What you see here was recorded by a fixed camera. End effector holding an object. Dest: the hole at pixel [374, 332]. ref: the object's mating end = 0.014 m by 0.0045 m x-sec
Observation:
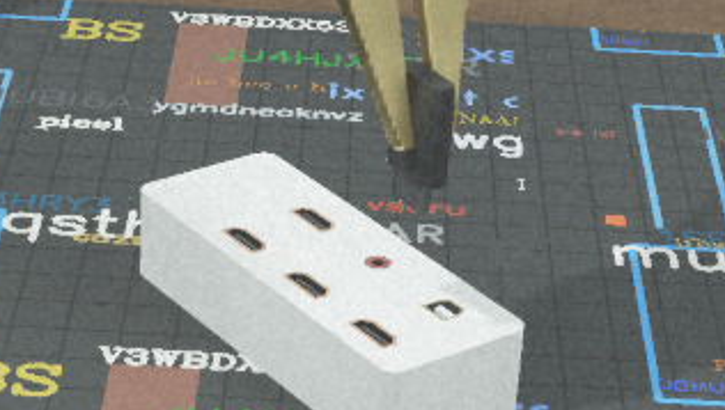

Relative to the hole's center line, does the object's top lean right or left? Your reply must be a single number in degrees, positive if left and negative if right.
-2
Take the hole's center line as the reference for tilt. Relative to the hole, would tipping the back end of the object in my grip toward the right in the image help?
No
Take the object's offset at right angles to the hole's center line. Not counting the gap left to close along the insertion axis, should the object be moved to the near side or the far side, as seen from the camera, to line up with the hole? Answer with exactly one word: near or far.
near
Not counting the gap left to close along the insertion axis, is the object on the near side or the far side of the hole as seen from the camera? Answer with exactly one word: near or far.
far
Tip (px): (412, 203)
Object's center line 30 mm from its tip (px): (424, 103)
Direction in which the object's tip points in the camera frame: [-0.08, 0.87, 0.48]
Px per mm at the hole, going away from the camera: 1.8
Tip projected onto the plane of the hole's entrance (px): (403, 322)
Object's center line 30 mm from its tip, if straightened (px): (420, 104)
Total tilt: 2 degrees
